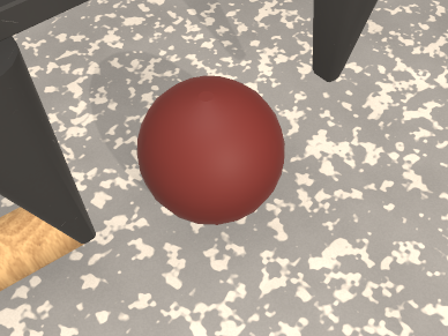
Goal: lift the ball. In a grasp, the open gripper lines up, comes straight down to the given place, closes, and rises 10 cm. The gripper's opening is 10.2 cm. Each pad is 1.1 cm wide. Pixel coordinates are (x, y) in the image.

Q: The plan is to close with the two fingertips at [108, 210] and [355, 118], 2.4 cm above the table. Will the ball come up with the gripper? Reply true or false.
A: true
